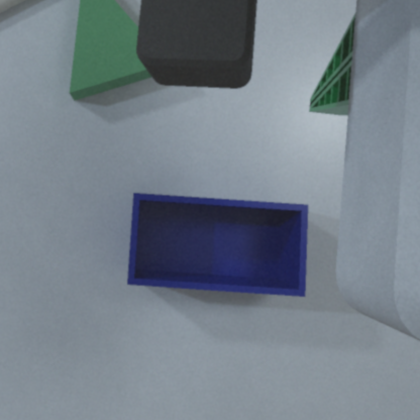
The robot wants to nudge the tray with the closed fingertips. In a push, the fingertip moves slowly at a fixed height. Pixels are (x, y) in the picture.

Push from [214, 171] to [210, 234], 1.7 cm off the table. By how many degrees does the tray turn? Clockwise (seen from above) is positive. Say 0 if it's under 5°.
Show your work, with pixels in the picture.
In the picture, it goes mostly down.
The center of mass is at [211, 241].
The push's line passes through the center of mass.
Pushing down, through the center of mass, slides it with almost no turn.
Answer: 0
